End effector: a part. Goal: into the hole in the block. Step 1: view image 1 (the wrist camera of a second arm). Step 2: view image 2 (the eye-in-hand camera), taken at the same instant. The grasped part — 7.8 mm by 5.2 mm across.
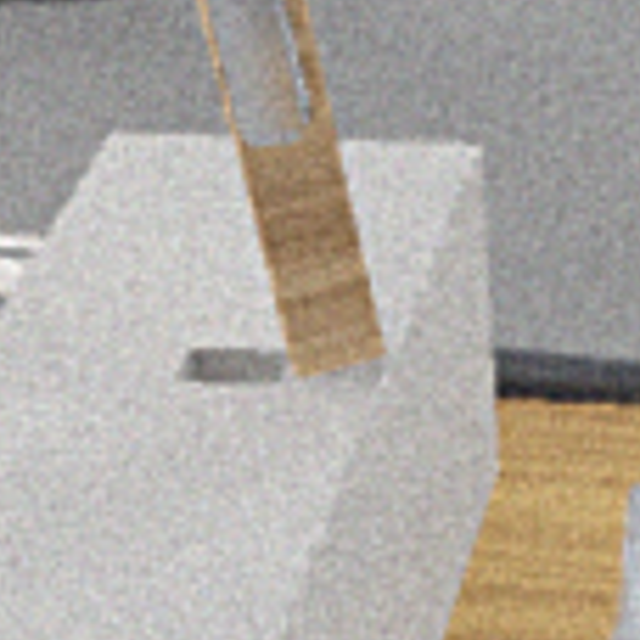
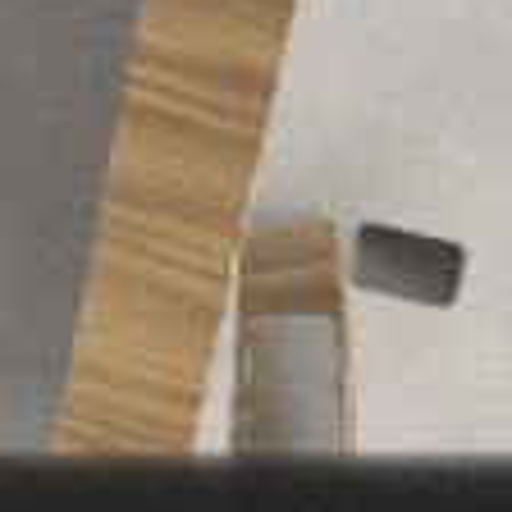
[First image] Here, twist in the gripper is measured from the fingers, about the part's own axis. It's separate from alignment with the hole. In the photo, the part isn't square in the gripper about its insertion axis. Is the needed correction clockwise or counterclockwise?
Clockwise
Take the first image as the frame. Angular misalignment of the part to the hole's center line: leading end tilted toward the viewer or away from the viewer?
away
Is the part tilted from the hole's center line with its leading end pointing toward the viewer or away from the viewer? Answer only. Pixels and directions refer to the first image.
away
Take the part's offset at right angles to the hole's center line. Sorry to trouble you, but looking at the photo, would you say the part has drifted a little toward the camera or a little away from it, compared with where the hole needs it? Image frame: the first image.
toward
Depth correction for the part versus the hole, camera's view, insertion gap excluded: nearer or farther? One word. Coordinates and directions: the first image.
farther
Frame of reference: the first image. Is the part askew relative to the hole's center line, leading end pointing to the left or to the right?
right
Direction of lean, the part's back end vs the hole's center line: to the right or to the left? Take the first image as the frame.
left
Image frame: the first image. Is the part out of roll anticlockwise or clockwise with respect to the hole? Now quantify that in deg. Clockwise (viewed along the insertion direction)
23° anticlockwise
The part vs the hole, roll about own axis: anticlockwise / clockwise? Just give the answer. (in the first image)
anticlockwise
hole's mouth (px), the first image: (233, 366)
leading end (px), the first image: (335, 350)
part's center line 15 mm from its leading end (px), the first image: (300, 203)
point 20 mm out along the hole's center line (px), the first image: (211, 147)
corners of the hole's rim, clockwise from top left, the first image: (190, 346), (293, 350), (276, 386), (171, 381)
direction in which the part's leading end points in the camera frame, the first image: [0.12, 0.75, 0.65]
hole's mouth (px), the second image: (406, 265)
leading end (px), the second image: (293, 254)
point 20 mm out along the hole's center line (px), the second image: (384, 419)
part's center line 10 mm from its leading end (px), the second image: (293, 309)
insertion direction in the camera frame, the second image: [0.12, -0.46, 0.88]
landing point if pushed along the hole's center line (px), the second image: (296, 242)
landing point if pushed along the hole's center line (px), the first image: (337, 368)
